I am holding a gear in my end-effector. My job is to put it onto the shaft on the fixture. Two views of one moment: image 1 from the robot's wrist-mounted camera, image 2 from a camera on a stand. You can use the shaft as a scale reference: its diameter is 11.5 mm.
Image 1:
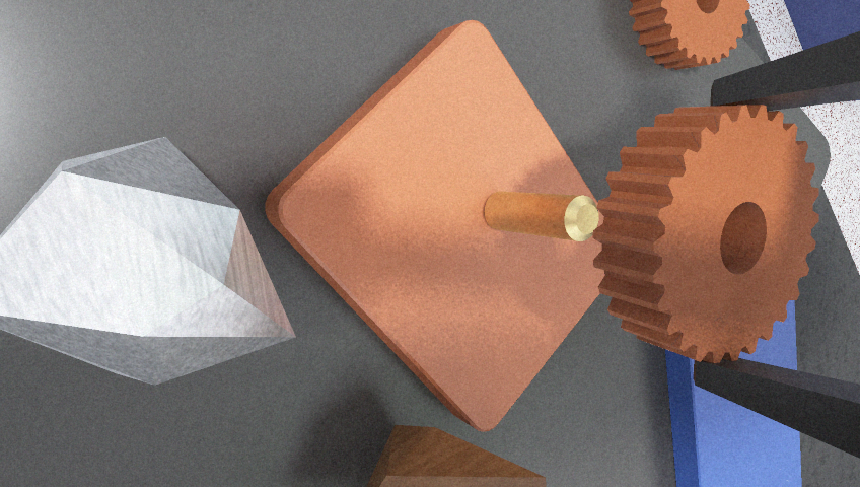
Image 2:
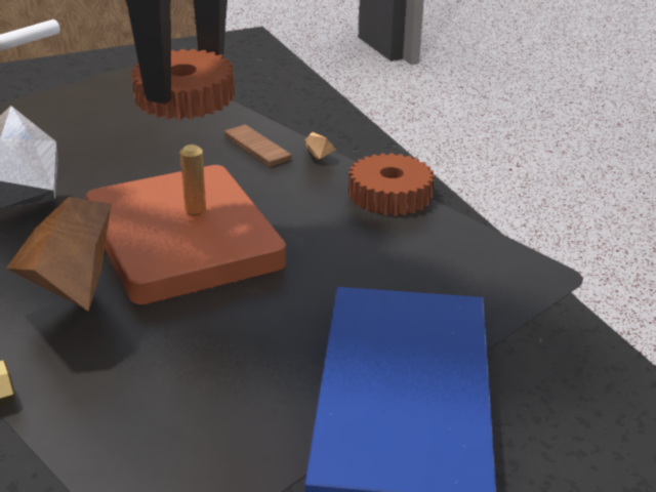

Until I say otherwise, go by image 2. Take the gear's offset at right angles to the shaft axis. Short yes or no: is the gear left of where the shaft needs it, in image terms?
Yes
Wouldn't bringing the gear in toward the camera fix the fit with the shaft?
Yes
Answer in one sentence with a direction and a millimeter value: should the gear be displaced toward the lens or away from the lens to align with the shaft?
It should be displaced 0.7 mm toward the lens.
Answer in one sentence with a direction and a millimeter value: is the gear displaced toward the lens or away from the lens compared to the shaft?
It is displaced 0.7 mm away from the lens.
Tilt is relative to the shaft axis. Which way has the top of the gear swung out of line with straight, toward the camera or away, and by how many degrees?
Toward the camera, 3°
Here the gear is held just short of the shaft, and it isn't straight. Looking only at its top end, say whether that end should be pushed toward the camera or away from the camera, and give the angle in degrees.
Away from the camera, 3°
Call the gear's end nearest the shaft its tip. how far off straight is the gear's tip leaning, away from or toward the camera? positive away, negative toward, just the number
+3°
